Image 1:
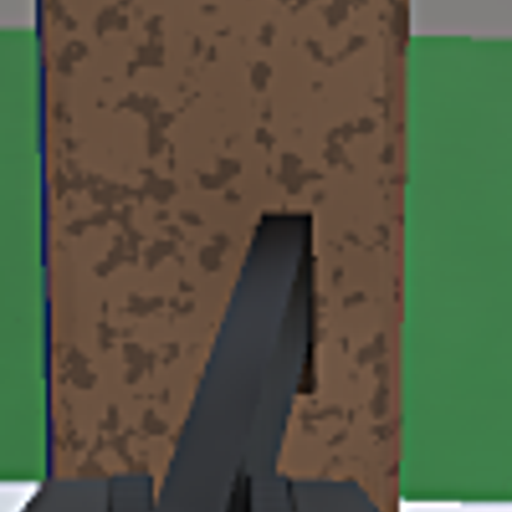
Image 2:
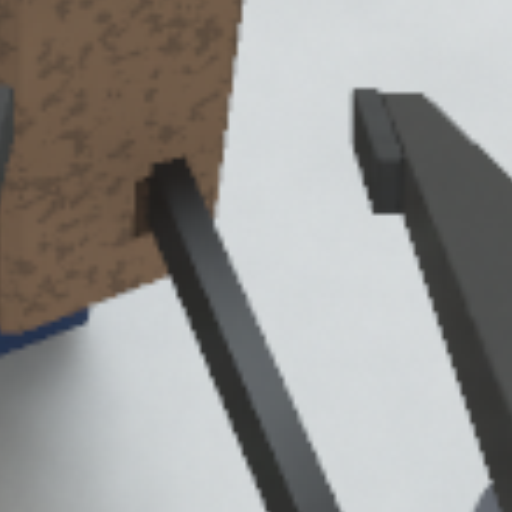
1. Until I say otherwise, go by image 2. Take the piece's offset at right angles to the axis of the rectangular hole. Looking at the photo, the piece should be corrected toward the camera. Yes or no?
No

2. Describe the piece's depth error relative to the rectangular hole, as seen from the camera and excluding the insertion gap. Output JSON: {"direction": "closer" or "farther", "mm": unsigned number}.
{"direction": "closer", "mm": 4}

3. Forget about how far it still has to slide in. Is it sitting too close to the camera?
Yes

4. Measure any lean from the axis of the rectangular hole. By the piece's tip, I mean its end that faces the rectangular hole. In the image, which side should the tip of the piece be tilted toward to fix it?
Left

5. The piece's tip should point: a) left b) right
a

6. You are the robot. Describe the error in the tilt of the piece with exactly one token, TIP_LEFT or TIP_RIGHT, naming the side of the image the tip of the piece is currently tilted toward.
TIP_RIGHT

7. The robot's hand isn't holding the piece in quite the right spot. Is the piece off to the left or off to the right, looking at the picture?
It's off to the right.

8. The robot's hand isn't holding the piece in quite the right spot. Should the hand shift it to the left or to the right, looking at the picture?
It should shift it to the left.
